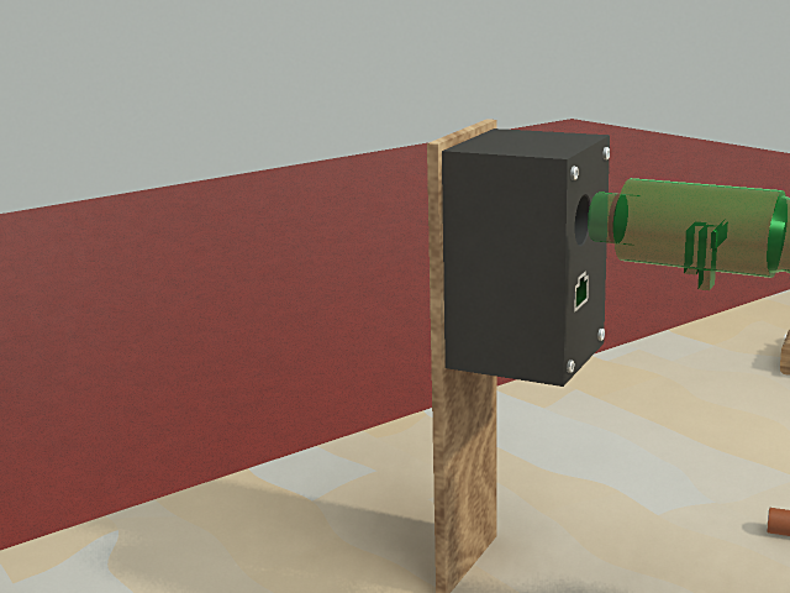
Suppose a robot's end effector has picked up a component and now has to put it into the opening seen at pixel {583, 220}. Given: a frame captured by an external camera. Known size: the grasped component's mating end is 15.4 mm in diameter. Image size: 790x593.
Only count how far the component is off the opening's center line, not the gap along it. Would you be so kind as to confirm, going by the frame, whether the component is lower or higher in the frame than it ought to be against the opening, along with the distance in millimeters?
Higher, 2 mm
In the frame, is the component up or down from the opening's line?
It's up from the line in the frame.
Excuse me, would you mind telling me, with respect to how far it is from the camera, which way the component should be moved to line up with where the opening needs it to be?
Farther from the camera
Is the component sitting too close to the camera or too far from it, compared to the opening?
Too close
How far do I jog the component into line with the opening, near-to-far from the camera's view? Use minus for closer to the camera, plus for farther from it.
+26 mm
